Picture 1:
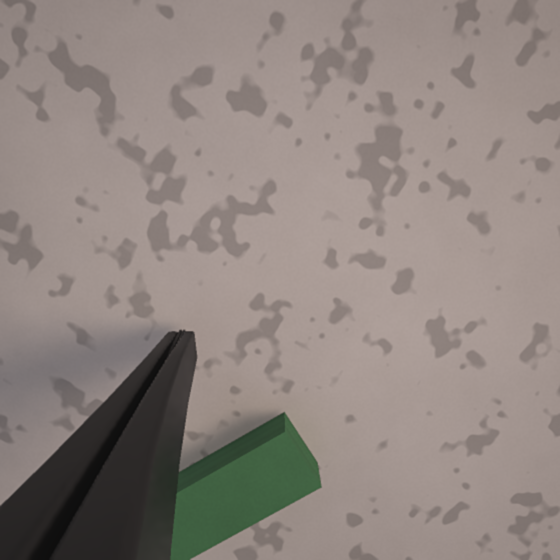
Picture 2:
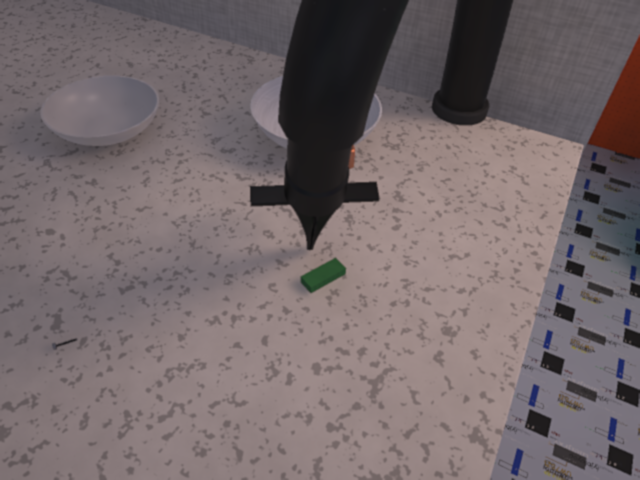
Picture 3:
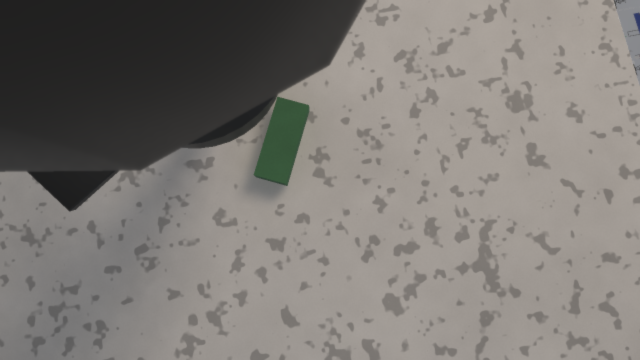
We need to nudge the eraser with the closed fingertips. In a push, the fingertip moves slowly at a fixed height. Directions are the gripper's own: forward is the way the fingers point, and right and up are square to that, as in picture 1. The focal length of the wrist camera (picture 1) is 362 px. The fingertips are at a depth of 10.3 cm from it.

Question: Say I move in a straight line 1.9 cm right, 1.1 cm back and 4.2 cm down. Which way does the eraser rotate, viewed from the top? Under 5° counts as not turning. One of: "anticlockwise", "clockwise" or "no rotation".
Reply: clockwise

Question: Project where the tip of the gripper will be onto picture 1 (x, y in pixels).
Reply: (252, 480)

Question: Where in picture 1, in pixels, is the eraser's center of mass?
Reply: (230, 488)

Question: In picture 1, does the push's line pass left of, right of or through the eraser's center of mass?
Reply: Right of it

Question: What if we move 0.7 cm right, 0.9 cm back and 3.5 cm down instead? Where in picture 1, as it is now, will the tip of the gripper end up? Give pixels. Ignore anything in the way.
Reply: (213, 457)

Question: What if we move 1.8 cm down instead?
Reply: (190, 393)

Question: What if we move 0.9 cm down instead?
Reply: (187, 368)
